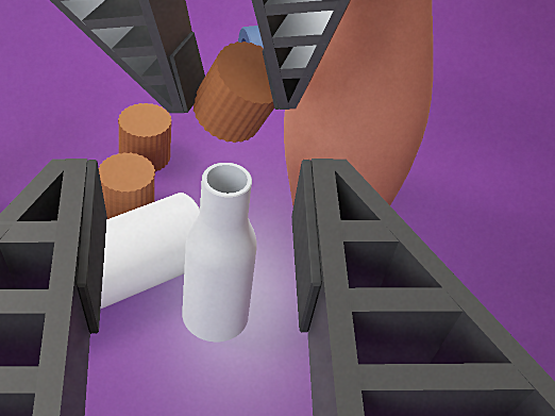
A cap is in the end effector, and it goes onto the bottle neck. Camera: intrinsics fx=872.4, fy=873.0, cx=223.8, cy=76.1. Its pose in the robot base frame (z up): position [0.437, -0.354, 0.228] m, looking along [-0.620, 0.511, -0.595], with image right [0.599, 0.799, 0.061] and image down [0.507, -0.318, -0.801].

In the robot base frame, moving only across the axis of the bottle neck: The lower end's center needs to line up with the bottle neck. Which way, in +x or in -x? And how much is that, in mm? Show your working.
Move right ≈ 1.6 mm, along [0.64, 0.76, 0.00]
Move away from the camera ≈ -6.1 mm, along [-0.76, 0.64, 0.00]
x: 1.6 × 0.64 + -6.1 × -0.76 = 5.7 mm
So: +x, 5.7 mm
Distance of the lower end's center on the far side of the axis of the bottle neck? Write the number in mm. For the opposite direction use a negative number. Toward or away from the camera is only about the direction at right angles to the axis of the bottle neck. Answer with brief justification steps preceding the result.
Lower end at (226, 111), bottle neck at (227, 178)
Gap along the axis ≈ 19.4 mm
Pushed straight on, it lands at (222, 163)
Its miss has a component of 14.5 px away from the camera
Scale that way ≈ 2.39 px/mm
Offset = 14.5 / 2.39 = 6.1 mm
So: 6.1
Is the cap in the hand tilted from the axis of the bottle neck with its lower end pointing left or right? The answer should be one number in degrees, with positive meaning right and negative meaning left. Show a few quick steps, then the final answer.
Lower end at (226, 111)
10 mm back along its center line: (240, 90)
If it were straight, that would be at (229, 82)
The difference has a component of 11.9 px right
At about 3.74 px/mm, that's 11.9 / 3.74 = 3.2 mm
Its top leans asin(3.2 / 10) = 19° that way, so its lower end points left
So: -19
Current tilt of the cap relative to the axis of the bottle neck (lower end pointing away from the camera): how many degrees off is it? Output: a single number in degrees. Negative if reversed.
13
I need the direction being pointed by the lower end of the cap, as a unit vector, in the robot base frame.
[-0.37, -0.10, -0.92]
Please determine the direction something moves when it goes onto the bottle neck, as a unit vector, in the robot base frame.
[0.00, 0.00, -1.00]
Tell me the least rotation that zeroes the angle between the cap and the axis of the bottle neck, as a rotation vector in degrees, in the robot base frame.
[6, -22, 0]
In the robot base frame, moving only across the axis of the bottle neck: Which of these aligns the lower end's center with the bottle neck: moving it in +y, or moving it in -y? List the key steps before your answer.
Move right ≈ 1.6 mm, along [0.64, 0.76, 0.00]
Move away from the camera ≈ -6.1 mm, along [-0.76, 0.64, 0.00]
y: 1.6 × 0.76 + -6.1 × 0.64 = -2.7 mm
So: -y
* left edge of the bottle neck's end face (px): (202, 176)
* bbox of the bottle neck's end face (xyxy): [202, 161, 252, 196]
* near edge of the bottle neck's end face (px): (225, 196)
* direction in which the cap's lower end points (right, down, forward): [-0.36, 0.59, 0.72]
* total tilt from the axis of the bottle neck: 23 degrees
